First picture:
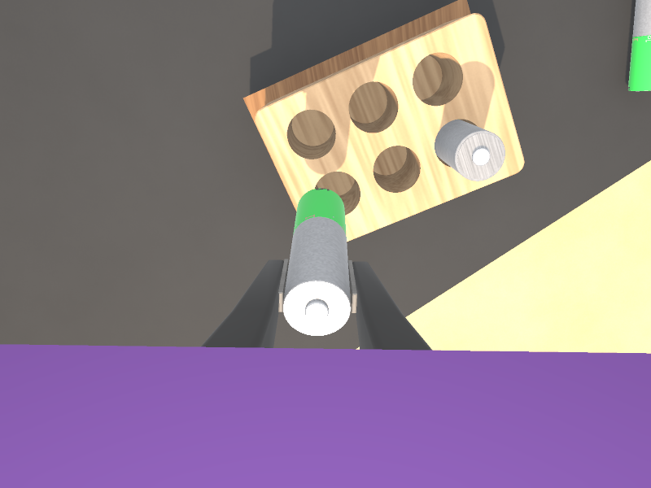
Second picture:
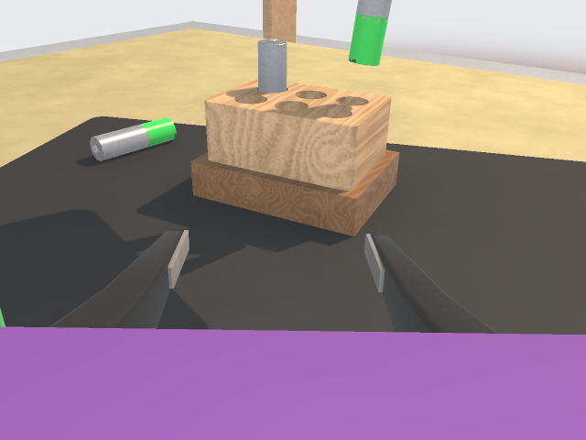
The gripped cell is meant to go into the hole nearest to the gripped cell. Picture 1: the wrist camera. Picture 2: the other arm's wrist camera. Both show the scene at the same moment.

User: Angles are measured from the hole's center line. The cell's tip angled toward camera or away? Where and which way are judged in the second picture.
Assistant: toward
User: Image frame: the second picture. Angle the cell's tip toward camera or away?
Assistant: away
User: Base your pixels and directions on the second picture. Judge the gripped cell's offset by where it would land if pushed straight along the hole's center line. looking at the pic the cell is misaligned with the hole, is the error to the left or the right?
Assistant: to the right
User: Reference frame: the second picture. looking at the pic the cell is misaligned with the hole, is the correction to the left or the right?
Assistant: to the left
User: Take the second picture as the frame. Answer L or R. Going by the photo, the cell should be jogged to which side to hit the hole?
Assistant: L
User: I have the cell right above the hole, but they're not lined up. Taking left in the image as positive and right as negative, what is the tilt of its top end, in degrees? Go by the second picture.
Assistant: -6°
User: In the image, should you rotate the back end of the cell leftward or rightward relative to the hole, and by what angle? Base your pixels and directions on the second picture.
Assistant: Leftward, 6°
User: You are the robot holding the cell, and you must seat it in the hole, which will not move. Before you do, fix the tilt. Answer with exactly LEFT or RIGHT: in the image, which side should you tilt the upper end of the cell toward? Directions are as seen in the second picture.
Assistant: LEFT
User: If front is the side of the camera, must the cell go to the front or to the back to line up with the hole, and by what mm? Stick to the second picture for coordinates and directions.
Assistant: To the back, 5 mm.
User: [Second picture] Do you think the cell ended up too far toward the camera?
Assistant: Yes
